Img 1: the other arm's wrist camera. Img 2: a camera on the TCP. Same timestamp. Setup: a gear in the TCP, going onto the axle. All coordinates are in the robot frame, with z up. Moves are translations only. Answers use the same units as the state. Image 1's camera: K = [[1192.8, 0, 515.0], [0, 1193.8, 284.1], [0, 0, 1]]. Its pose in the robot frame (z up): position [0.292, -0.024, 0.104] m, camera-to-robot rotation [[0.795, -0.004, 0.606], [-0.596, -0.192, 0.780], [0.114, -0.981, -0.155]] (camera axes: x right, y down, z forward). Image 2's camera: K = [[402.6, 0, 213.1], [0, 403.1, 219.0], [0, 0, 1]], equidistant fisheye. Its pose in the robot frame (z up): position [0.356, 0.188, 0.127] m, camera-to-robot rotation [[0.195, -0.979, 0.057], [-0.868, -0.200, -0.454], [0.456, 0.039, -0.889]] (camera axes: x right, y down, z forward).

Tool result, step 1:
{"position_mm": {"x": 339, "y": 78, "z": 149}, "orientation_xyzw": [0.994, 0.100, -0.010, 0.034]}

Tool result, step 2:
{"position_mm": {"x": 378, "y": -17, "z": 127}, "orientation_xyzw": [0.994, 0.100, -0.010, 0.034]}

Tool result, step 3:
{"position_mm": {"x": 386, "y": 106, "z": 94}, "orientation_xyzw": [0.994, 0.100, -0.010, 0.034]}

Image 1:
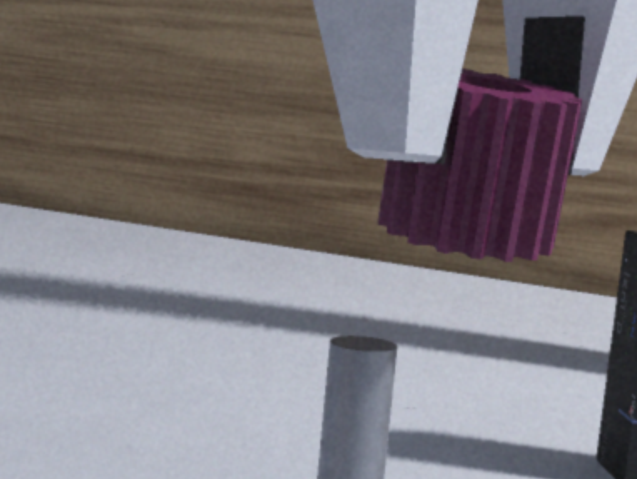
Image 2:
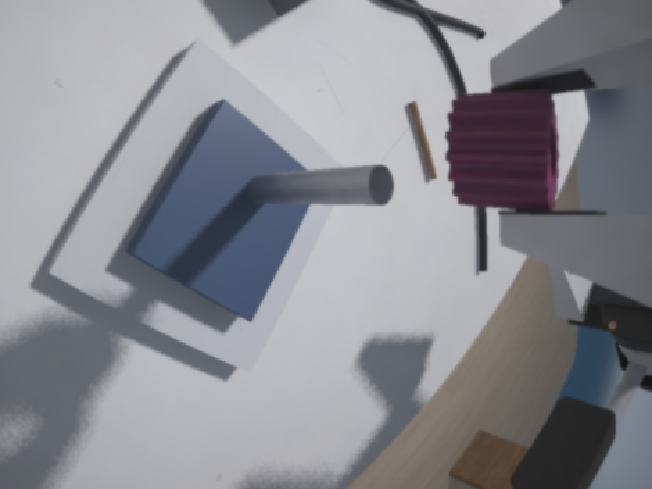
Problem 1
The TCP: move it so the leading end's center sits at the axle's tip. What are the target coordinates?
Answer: {"x": 376, "y": 114, "z": 77}

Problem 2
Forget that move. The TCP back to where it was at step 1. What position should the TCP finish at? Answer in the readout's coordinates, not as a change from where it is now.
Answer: {"x": 339, "y": 78, "z": 149}

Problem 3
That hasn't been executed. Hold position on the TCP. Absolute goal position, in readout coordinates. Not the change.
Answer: {"x": 386, "y": 106, "z": 94}
